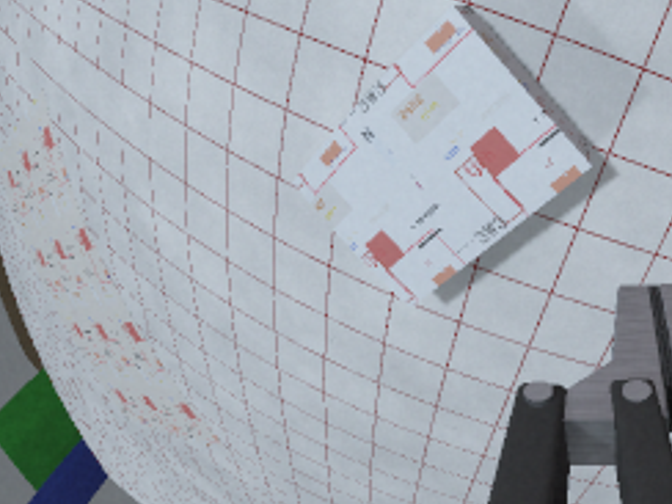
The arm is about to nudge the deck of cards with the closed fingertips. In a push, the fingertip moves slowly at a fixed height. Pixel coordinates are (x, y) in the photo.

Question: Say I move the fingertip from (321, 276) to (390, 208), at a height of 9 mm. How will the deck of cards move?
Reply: It slides along with almost no turn.
